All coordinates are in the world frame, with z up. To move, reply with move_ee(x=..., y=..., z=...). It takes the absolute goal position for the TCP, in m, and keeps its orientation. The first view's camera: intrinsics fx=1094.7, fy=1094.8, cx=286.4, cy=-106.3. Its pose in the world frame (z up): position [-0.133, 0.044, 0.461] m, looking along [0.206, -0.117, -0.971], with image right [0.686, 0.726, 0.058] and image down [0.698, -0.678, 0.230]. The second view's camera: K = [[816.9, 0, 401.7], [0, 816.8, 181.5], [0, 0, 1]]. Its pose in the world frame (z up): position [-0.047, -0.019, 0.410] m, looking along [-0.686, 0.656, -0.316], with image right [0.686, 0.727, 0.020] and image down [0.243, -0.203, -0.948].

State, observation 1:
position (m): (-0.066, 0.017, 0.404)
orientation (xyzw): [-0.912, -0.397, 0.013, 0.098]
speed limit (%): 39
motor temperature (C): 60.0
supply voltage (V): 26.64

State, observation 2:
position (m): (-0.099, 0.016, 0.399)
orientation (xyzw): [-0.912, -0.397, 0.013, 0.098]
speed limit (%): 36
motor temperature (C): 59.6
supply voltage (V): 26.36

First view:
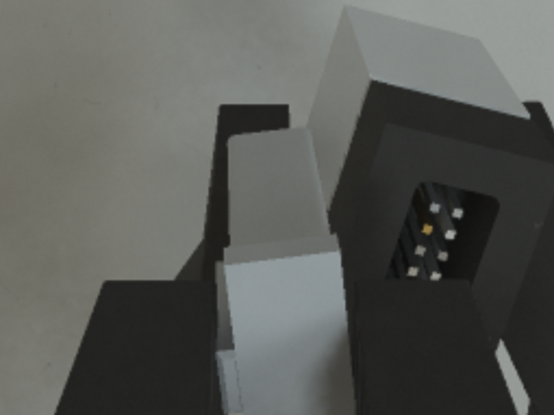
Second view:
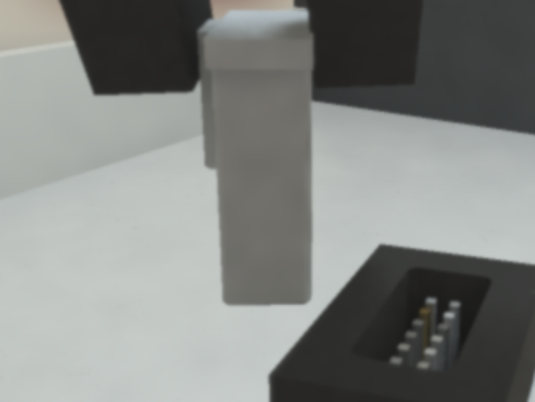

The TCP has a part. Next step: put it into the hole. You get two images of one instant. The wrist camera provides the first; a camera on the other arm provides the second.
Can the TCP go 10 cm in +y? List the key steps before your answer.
Now at (-0.099, 0.016, 0.399)
Move by (0.000, 0.100, 0.000)
x: -0.099 + 0.000 = -0.099
y: 0.016 + 0.100 = 0.116
z: 0.399 + 0.000 = 0.399
Answer: move_ee(x=-0.099, y=0.116, z=0.399)
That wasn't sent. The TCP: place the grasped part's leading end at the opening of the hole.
move_ee(x=-0.086, y=0.021, z=0.398)
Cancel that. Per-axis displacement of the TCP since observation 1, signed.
(-0.033, -0.001, -0.005)
